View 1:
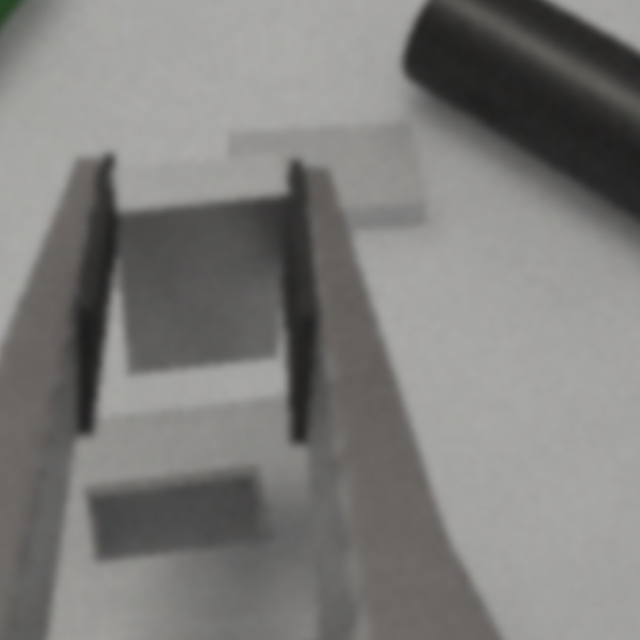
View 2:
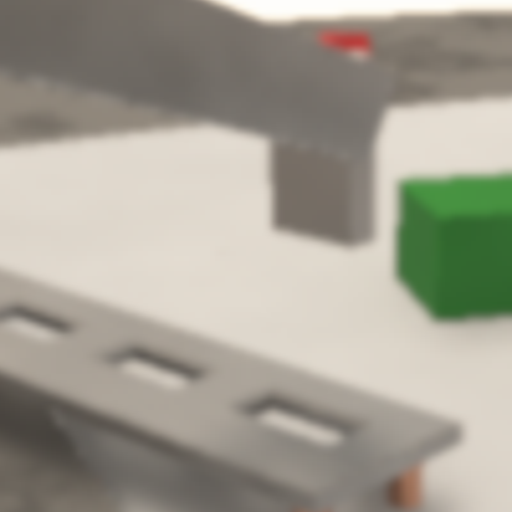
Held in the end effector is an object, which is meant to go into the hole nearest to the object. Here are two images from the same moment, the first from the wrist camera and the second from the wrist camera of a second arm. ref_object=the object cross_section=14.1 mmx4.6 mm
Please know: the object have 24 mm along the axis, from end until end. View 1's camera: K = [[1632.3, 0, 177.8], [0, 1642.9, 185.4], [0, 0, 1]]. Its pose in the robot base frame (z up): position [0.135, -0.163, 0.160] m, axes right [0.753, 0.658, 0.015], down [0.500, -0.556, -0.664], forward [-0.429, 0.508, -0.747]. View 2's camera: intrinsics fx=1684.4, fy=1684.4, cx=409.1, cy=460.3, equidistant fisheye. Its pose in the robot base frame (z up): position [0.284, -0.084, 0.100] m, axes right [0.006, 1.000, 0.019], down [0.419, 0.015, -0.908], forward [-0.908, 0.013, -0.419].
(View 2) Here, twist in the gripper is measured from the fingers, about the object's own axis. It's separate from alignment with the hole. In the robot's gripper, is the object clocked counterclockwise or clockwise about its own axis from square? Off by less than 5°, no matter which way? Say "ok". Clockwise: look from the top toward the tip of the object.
counterclockwise

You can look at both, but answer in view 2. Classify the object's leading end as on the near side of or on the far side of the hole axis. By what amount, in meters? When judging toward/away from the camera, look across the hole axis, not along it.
far side, 0.0006 m

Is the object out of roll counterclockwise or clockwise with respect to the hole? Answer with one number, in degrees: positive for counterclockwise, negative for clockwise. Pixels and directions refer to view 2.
-1.5

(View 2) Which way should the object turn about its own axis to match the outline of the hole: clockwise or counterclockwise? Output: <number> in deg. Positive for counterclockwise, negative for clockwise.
1.5
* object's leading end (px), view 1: [199, 347]
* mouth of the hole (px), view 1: [178, 512]
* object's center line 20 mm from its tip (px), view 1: [199, 211]
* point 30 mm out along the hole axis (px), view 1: [183, 339]
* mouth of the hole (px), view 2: [298, 414]
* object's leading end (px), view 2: [324, 235]
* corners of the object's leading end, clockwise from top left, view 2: [272, 230], [297, 221], [377, 241], [352, 249]
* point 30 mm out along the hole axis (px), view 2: [297, 196]
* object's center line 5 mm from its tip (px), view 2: [322, 197]
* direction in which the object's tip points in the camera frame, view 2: [0.02, 0.91, 0.42]
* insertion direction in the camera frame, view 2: [-0.02, 0.91, 0.42]
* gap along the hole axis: 0.0246 m
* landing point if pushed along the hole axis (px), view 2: [324, 412]
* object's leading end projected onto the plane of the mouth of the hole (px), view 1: [193, 486]
